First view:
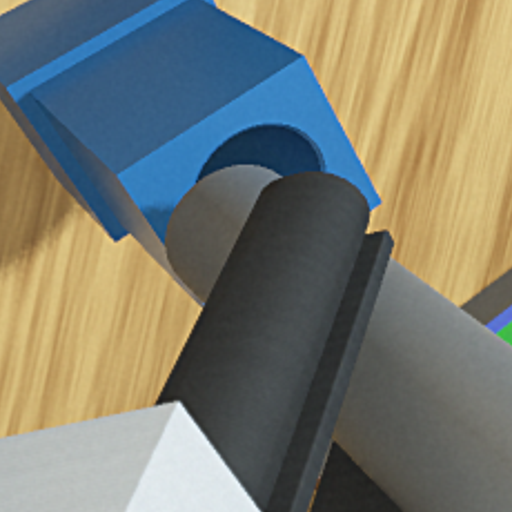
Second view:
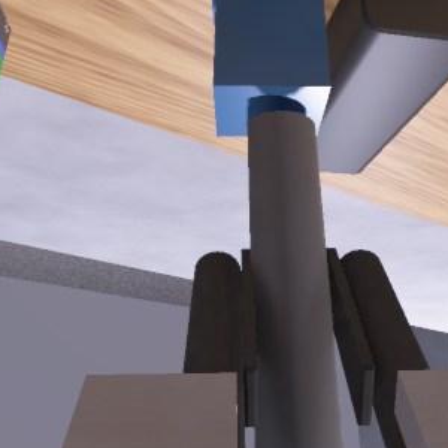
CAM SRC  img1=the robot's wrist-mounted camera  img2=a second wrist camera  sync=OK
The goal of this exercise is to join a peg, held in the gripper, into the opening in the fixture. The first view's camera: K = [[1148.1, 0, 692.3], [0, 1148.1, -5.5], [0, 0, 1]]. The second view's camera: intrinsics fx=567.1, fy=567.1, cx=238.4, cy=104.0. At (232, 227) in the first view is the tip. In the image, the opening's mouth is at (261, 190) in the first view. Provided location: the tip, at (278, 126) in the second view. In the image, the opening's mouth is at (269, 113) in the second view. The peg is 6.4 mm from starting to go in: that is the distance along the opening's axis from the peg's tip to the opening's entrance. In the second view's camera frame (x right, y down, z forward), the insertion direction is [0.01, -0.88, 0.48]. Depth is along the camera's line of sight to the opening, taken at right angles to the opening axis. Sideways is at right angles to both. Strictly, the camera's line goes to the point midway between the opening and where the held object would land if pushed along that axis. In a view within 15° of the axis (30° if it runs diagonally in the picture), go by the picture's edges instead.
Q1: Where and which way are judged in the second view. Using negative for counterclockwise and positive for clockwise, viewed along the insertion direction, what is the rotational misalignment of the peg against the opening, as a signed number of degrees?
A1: -29°
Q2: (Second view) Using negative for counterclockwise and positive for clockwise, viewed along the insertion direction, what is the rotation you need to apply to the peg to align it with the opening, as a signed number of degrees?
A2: +29°
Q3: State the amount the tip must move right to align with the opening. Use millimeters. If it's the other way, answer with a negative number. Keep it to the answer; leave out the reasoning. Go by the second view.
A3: -2.2
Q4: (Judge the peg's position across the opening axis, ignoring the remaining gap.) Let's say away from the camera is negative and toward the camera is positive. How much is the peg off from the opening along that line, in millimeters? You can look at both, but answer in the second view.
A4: +5.9 mm
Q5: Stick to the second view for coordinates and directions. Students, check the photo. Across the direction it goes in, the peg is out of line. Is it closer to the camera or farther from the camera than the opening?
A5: Closer
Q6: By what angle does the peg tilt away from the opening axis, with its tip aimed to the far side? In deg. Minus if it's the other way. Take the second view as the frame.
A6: 0
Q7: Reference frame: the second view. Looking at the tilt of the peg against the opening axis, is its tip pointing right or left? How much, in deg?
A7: Left, 1 deg
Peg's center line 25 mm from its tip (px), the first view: (326, 309)
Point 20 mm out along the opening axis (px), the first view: (335, 247)
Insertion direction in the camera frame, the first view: [-0.68, -0.21, 0.70]
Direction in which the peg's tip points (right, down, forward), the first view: [-0.67, -0.19, 0.71]
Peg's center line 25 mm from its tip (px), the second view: (285, 240)
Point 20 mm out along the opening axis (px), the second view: (270, 195)
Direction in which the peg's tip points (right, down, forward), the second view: [-0.01, -0.87, 0.49]
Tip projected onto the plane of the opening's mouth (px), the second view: (278, 101)
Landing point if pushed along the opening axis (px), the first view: (211, 209)
